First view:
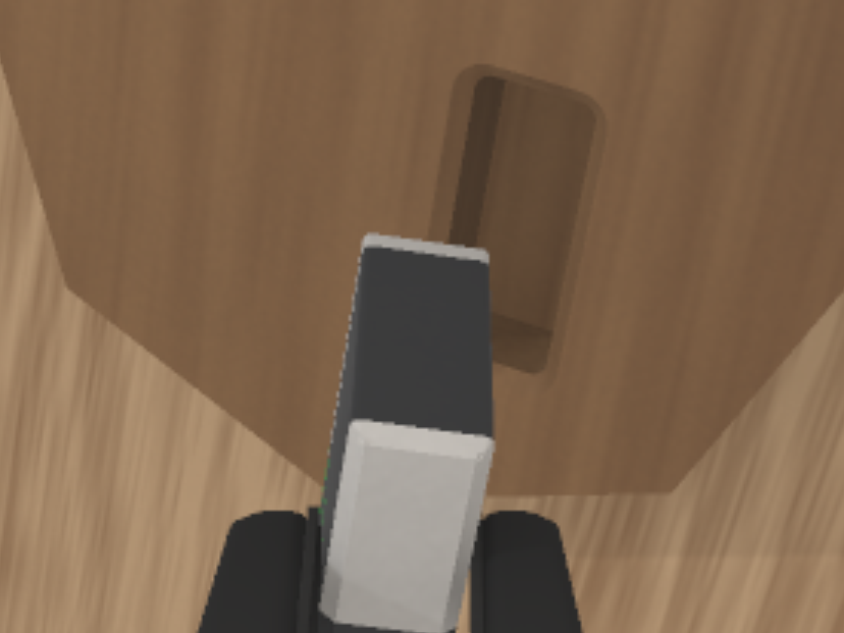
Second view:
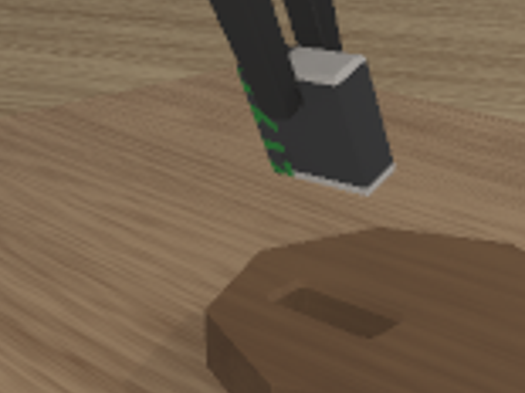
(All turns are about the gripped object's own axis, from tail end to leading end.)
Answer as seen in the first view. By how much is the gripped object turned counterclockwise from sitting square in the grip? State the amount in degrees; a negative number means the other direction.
-9
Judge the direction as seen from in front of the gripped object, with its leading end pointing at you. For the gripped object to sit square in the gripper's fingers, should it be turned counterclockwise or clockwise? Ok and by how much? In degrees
9 degrees clockwise
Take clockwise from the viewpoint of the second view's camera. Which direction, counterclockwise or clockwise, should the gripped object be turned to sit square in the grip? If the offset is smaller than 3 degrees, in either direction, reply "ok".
counterclockwise
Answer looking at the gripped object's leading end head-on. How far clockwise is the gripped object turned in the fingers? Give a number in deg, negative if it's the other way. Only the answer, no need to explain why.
-9
